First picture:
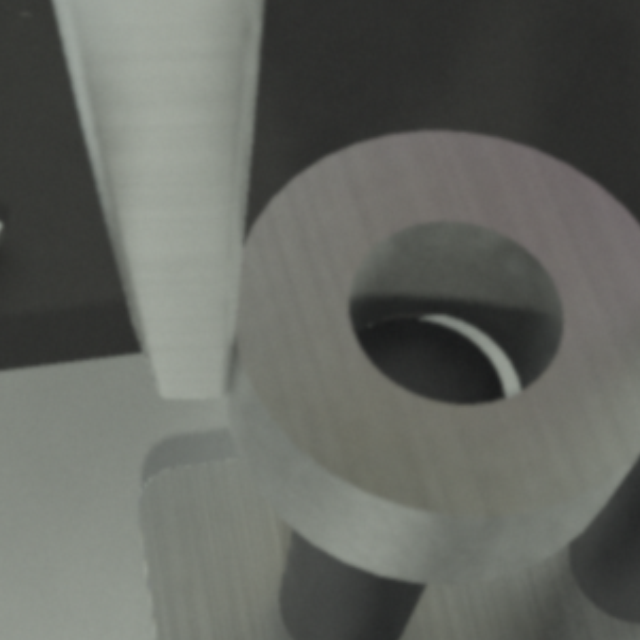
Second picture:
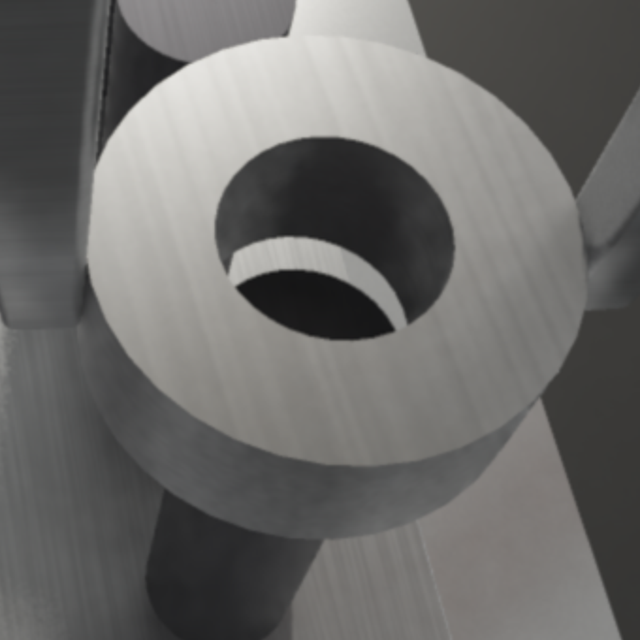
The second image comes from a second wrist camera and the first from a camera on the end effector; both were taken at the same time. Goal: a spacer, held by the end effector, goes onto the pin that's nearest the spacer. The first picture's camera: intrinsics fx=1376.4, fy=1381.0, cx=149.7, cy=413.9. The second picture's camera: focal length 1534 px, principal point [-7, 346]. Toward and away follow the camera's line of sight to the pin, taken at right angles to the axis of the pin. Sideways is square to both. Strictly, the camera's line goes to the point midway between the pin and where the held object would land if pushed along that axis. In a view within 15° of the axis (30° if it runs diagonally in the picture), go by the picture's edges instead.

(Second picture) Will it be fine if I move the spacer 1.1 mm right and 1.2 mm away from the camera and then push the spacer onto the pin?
Not yet. That move goes the wrong way. Move the spacer 1.1 mm right and 1.2 mm towards the camera. Then slide it straight on.
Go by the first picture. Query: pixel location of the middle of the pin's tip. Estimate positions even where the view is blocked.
[414, 395]
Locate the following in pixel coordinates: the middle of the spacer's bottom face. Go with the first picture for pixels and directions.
[425, 395]
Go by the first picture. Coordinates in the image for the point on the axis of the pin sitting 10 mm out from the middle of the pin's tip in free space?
[430, 351]
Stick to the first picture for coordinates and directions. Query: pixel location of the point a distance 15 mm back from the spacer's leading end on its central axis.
[450, 323]
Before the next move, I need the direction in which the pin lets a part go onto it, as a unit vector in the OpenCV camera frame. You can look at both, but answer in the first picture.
[0.01, 0.45, 0.89]
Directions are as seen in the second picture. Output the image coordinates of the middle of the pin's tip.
[301, 357]
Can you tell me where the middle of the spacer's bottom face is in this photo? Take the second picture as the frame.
[300, 329]
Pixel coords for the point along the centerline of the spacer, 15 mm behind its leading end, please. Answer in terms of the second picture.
[328, 250]
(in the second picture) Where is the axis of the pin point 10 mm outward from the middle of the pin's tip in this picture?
[319, 309]
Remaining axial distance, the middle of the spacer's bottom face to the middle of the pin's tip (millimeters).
3.1 mm
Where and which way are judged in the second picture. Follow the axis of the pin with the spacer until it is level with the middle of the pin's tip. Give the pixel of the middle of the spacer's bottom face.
[295, 343]
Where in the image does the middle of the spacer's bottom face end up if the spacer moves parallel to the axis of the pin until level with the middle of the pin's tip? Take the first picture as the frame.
[420, 408]
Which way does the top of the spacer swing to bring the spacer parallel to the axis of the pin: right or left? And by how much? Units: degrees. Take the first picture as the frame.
0 degrees
